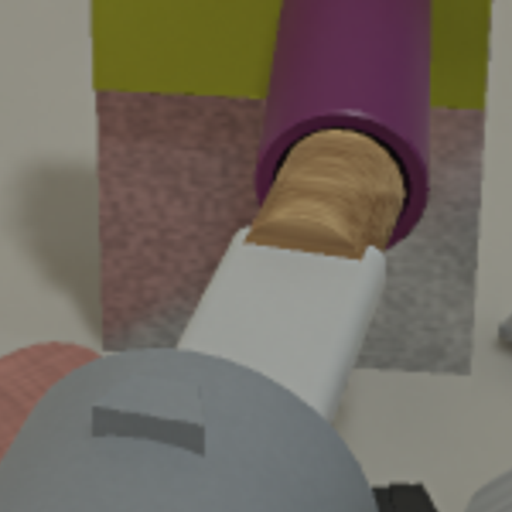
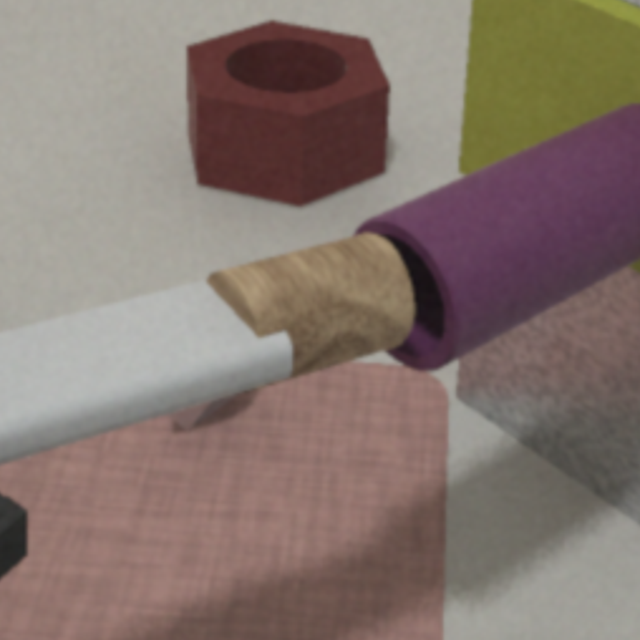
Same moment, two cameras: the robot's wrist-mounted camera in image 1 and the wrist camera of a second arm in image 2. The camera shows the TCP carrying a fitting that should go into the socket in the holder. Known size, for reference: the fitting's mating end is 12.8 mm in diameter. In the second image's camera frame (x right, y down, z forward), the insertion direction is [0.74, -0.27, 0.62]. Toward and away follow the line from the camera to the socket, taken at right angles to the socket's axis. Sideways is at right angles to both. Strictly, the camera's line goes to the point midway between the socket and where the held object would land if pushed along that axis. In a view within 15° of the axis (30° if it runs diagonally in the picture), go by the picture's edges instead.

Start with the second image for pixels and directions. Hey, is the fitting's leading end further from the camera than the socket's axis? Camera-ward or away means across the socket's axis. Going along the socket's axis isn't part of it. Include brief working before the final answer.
The second image: tip at [382, 289], socket at [399, 295]
The first image: tip at [343, 183], socket at [341, 187]
Let g be the gap along the axis, d the offset away from the second image's camera, and s the offset downward in the second image
s ≈ -1.4 mm
In the second image it looks 1.3 mm out along the axis: 0.81 g + 0.59 d = 1.3
In the first image it looks 0.2 mm across the axis (right is positive): -0.68 d + 0.73 s = 0.2
Solving: g = 2.9 mm, d = -1.8 mm
Answer: No

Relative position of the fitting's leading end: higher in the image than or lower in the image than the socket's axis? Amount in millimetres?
Higher, 1.4 mm

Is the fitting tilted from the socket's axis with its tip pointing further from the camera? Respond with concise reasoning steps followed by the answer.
If it were straight, the fitting would be seen about 54° from end-on
It's seen about 60° from end-on
Its rear end leans 60 - 54 = 6° further from the camera, so its tip points nearer to the camera
Answer: No

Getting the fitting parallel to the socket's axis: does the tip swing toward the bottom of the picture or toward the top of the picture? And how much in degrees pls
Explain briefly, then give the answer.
Tip at [382, 289]
30 mm back along its center line: [131, 359]
If it were straight, that would be at [157, 398]
The difference has a component of 47.0 px toward the top of the picture
At about 10.23 px/mm, that's 47.0 / 10.23 = 4.6 mm
Its rear end leans asin(4.6 / 30) = 9° that way, so its tip points toward the bottom of the picture
Answer: Up, 9°
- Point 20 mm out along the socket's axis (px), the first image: [331, 298]
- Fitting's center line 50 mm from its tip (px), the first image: [212, 472]
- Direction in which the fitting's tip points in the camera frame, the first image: [0.29, -0.33, 0.90]
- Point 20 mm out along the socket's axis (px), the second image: [258, 365]
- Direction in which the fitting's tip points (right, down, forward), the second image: [0.84, -0.16, 0.52]
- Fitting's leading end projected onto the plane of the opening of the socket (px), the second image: [402, 279]
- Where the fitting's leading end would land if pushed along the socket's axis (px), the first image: [345, 168]
